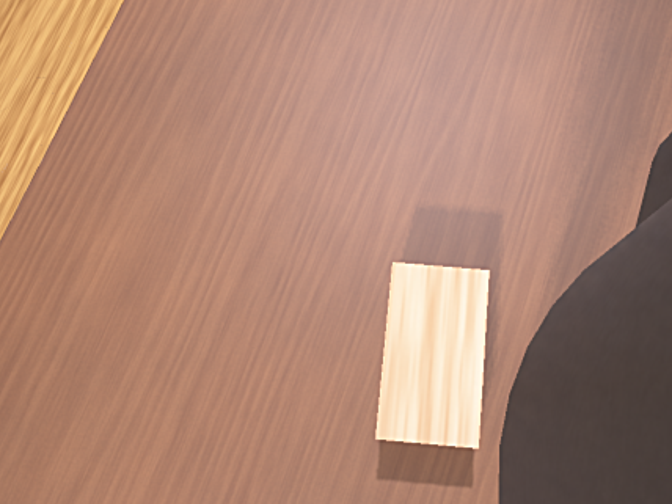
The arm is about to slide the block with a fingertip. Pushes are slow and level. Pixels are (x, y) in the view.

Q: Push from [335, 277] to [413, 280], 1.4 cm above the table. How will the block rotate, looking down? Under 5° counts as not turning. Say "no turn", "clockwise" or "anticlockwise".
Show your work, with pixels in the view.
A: In the view, it goes mostly right.
The center of mass is at [433, 355].
The push's line passes above the center of mass.
Pushing right, above the center of mass, turns it clockwise.
Answer: clockwise
